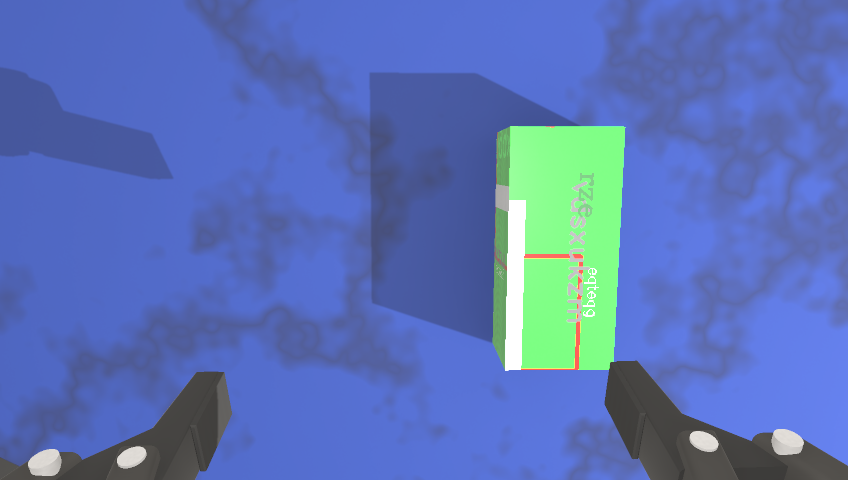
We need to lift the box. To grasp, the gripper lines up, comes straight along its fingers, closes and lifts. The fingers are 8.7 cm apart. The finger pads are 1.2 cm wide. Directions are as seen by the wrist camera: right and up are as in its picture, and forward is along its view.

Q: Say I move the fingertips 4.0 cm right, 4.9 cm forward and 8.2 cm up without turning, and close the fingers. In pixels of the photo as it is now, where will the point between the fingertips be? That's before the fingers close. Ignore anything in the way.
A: [545, 90]

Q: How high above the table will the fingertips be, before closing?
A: 2.0 cm

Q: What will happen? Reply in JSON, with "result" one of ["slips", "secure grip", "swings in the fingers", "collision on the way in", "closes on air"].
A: {"result": "closes on air"}

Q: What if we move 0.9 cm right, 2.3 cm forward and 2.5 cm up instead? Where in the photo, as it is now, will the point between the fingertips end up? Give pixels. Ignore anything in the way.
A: [453, 271]

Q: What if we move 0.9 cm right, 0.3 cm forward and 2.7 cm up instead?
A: [455, 268]
